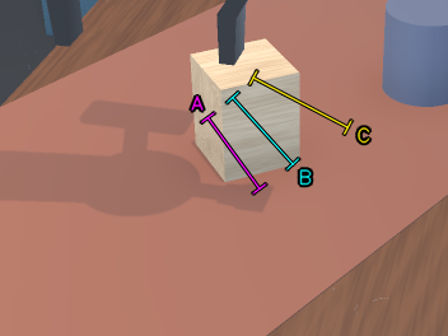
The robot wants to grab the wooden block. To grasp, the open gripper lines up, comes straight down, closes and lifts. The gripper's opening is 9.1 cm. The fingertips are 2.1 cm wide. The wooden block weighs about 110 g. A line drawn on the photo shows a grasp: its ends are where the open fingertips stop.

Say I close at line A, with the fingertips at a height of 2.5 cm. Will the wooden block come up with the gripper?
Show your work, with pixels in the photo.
Open fingertips: (207, 117) and (259, 188)
Way in: a finger hits the wooden block at (196, 61).
Answer: No
